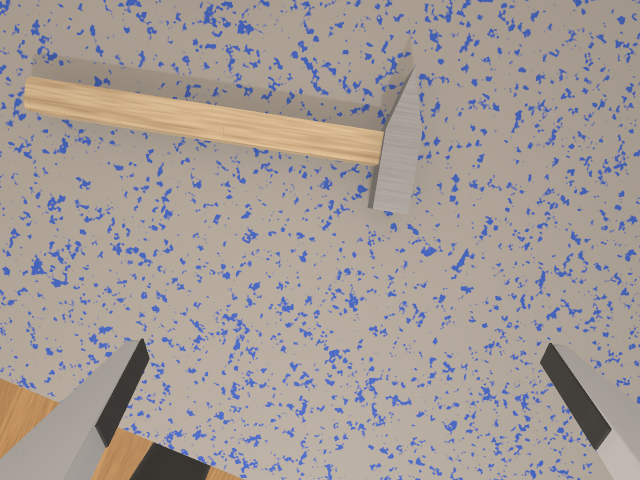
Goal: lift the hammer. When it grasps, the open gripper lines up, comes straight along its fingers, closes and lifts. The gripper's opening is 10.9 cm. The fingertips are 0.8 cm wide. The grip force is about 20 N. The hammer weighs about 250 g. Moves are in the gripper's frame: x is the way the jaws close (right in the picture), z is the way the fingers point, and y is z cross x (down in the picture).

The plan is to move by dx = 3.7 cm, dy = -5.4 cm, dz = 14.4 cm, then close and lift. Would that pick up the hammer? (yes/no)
no

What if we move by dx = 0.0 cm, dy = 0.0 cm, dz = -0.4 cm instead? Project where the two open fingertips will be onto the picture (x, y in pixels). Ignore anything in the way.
(141, 359) and (551, 363)

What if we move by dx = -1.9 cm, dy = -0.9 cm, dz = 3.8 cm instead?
(127, 245) and (444, 249)

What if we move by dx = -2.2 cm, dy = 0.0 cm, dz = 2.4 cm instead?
(106, 291) and (441, 296)
